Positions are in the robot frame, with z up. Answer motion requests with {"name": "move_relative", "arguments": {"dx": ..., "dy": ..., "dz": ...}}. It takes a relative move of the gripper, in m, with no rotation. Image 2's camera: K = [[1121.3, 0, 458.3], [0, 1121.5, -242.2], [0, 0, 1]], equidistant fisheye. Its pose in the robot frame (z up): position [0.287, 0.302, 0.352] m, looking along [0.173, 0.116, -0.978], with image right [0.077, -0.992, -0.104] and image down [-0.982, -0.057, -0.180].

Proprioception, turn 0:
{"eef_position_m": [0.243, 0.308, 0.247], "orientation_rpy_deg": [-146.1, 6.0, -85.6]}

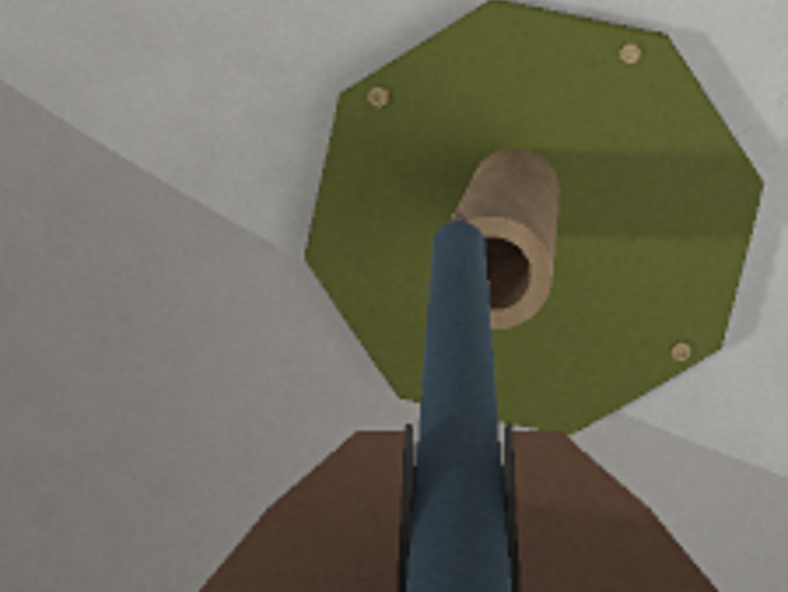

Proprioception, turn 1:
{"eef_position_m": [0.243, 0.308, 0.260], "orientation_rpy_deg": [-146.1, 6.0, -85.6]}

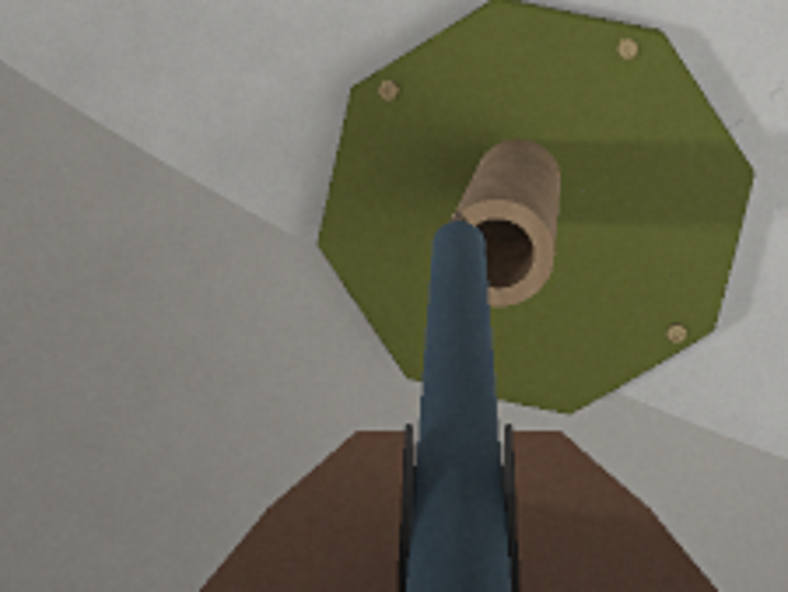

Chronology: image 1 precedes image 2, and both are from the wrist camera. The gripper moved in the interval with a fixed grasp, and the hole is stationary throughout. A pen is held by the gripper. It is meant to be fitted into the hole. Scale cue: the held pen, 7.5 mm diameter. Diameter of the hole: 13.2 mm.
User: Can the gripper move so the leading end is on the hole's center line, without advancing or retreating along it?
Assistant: {"name": "move_relative", "arguments": {"dx": -0.012, "dy": -0.006, "dz": 0.000}}
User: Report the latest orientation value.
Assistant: [-146.1, 6.0, -85.6]
